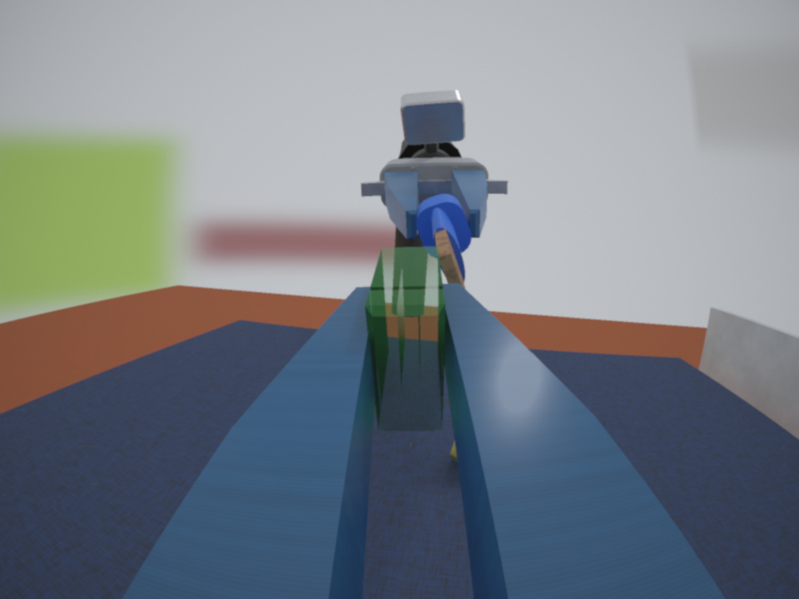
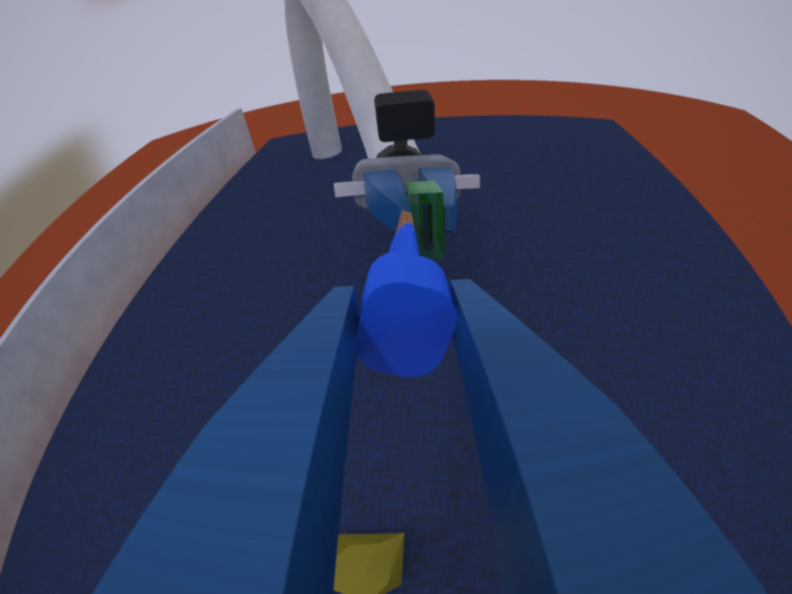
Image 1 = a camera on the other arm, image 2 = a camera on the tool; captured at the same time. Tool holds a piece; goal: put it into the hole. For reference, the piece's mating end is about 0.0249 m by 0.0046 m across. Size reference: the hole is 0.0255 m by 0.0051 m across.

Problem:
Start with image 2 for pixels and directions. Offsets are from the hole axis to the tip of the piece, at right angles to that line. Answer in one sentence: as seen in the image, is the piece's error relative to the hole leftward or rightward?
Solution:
Its error is leftward.
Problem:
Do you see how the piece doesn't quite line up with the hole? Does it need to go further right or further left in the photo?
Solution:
It needs to go further right.
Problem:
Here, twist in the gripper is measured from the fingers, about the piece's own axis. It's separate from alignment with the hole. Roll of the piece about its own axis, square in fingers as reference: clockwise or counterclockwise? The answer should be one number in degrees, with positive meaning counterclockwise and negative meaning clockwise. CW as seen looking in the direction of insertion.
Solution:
-19
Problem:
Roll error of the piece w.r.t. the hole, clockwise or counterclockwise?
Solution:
clockwise
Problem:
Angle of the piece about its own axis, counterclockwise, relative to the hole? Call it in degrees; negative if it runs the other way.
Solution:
-19
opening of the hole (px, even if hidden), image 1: (411, 302)
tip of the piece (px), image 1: (455, 285)
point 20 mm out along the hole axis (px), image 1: (412, 277)
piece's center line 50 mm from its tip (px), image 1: (446, 241)
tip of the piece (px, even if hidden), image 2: (399, 234)
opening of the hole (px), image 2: (427, 227)
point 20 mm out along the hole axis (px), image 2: (431, 239)
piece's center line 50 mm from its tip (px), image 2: (401, 273)
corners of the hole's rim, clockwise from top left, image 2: (422, 204), (432, 203), (433, 250), (423, 250)
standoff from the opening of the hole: 11 mm
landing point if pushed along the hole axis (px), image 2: (399, 228)
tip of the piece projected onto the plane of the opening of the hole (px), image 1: (458, 300)
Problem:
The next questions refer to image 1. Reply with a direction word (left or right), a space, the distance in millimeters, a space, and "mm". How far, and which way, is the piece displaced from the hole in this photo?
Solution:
right 15 mm
